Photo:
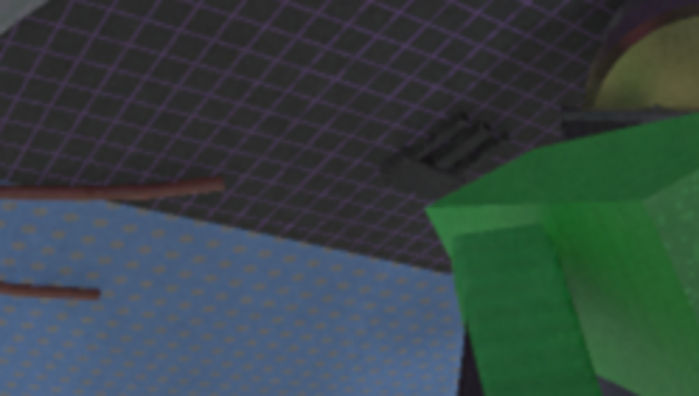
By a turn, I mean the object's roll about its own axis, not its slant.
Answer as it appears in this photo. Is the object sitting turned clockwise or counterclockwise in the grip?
counterclockwise

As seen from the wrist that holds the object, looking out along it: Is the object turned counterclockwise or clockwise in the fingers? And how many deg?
counterclockwise, 19.7 degrees

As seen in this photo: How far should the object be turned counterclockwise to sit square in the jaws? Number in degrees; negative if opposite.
-19.7
